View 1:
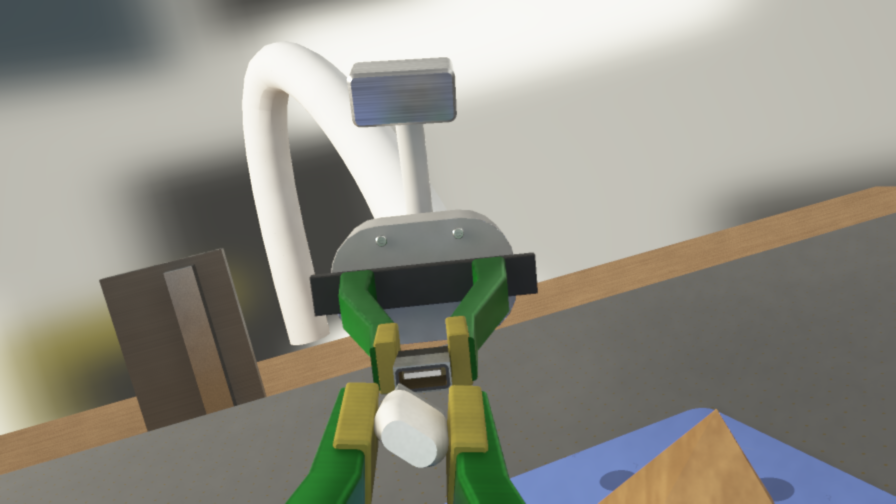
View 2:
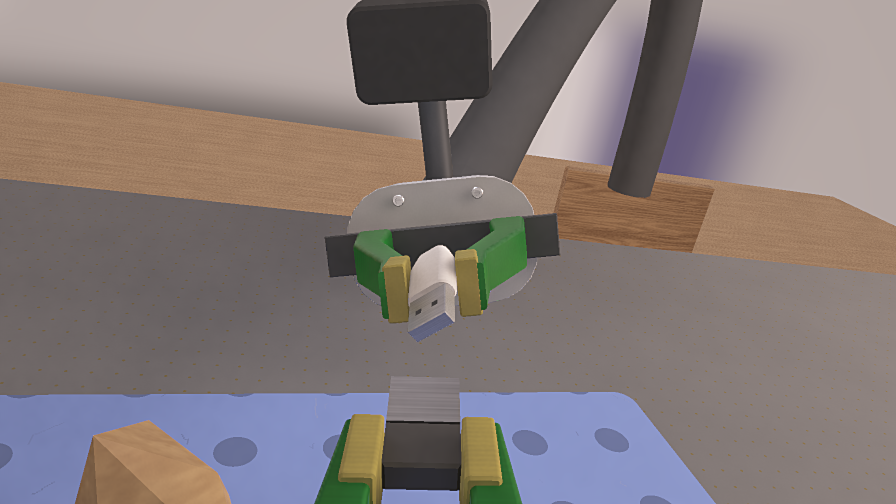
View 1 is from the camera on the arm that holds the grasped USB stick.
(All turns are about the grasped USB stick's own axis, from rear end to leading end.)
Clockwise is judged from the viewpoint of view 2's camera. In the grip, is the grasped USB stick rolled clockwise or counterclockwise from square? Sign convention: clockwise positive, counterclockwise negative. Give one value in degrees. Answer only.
-30
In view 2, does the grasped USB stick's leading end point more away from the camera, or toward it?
toward
